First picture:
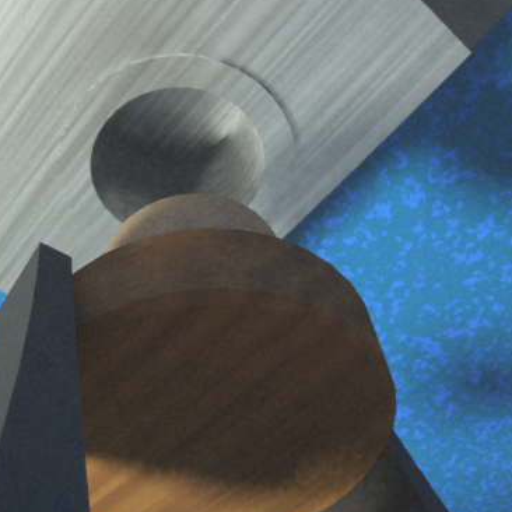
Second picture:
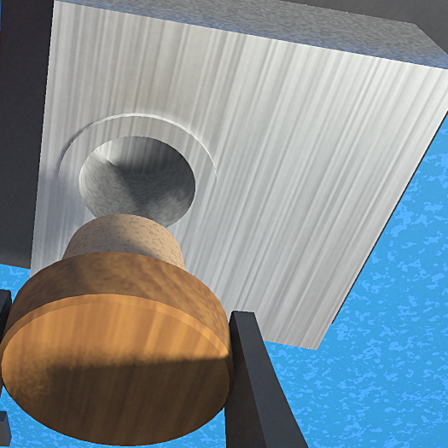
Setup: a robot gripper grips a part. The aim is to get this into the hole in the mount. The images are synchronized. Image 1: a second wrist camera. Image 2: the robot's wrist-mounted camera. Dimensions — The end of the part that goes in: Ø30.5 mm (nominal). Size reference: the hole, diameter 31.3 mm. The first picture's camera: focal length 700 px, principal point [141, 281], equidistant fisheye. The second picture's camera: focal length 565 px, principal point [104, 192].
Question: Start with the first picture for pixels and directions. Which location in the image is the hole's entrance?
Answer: [177, 167]

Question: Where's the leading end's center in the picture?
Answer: [193, 271]

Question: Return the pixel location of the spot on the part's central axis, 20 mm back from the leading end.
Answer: [202, 368]

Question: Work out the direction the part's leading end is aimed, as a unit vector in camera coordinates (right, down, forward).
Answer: [0.01, -0.60, 0.80]

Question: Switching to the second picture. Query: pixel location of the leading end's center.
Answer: [123, 259]

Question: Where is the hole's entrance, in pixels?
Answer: [136, 187]

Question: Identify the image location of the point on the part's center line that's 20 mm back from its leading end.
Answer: [118, 328]

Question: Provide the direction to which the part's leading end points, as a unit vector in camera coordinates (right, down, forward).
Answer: [0.08, -0.58, 0.81]

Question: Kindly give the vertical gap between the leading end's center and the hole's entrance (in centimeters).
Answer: 3.0

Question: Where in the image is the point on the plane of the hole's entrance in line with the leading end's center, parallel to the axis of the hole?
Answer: [132, 187]

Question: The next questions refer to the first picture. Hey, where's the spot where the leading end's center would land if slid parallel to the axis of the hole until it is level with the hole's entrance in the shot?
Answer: [182, 170]

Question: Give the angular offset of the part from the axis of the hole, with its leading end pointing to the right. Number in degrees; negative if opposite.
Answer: 1

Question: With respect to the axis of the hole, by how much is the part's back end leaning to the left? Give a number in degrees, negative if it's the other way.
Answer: 1

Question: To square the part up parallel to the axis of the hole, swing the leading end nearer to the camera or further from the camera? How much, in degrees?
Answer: 2 degrees nearer

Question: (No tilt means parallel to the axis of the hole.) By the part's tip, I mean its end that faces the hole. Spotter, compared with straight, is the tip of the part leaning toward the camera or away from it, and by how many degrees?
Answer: Away from the camera, 2°

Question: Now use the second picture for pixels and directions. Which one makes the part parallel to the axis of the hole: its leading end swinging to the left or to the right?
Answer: right
